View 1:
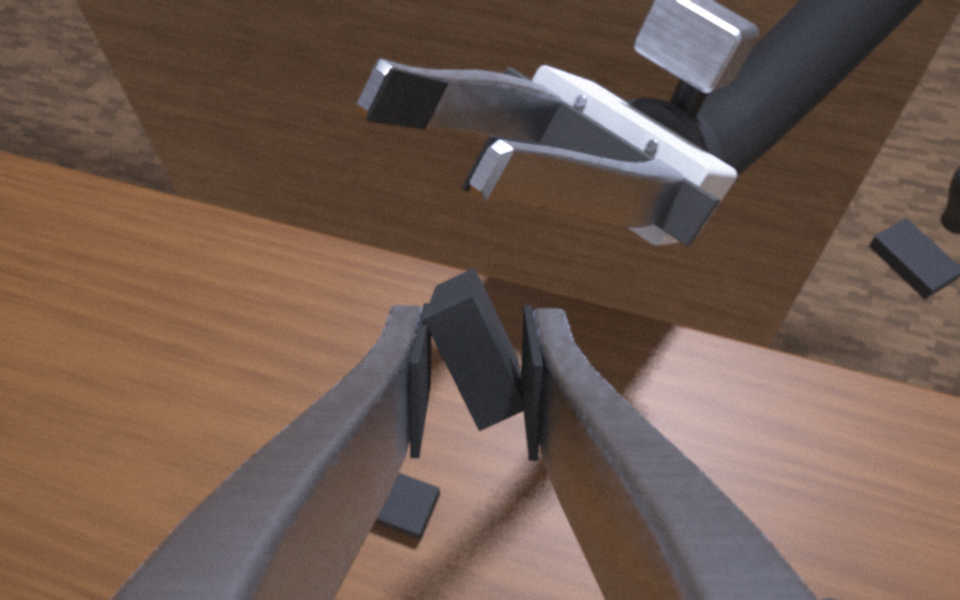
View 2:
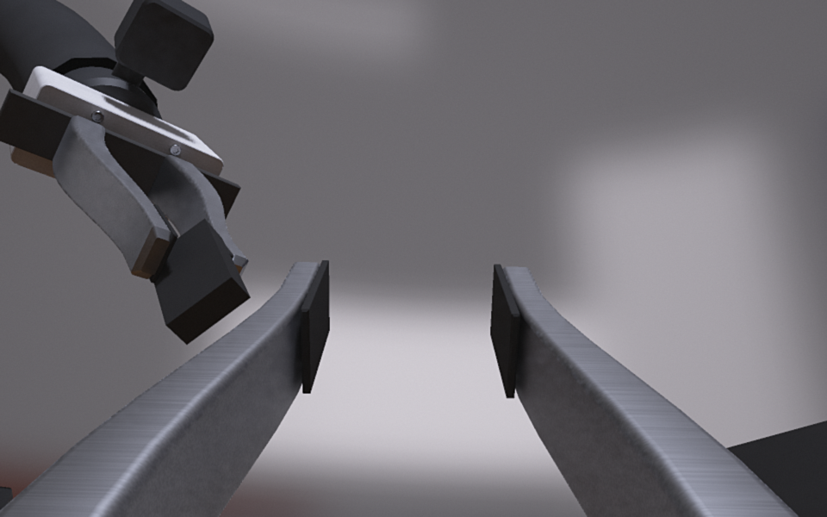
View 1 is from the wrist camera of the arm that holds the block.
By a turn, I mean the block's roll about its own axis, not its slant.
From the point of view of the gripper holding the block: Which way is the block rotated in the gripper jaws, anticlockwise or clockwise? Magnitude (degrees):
anticlockwise, 27°
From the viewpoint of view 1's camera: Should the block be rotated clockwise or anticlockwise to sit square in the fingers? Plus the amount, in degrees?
clockwise, 27°
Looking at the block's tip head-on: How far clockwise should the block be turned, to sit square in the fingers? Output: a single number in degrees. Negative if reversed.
-27
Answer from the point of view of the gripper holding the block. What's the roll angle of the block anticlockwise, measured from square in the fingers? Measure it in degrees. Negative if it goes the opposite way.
+27
